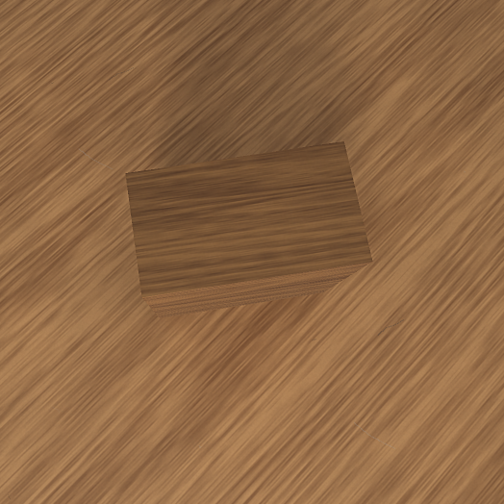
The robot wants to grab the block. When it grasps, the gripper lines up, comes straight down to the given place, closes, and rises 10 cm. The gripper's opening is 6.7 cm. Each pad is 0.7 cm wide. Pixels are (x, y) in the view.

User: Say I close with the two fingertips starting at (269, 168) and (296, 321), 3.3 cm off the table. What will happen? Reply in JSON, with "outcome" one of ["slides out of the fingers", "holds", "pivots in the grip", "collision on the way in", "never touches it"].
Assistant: {"outcome": "holds"}
